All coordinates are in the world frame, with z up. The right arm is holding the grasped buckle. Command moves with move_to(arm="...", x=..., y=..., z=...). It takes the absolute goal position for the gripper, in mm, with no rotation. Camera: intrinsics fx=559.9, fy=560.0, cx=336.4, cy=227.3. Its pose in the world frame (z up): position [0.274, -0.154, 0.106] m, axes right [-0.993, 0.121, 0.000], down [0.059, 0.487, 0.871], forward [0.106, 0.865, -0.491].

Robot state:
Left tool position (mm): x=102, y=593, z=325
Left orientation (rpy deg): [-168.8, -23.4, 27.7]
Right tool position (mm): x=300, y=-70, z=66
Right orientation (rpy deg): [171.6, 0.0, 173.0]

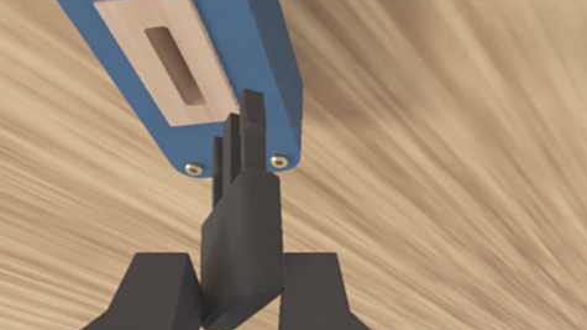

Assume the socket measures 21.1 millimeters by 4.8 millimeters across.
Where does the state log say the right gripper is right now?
x=300, y=-70, z=66

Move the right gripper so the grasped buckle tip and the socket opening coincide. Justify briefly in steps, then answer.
Now at x=300, y=-70, z=66
Move by x=12, y=-4, z=-11
x: 300 + 12 = 312
y: -70 - 4 = -74
z: 66 - 11 = 55
Answer: move_to(arm="right", x=312, y=-74, z=55)

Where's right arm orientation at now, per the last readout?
[171.6, 0.0, 173.0]

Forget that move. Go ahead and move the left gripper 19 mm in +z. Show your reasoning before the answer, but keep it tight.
Now at x=102, y=593, z=325
Move by x=0, y=0, z=19
x: 102 + 0 = 102
y: 593 + 0 = 593
z: 325 + 19 = 344
Answer: move_to(arm="left", x=102, y=593, z=344)
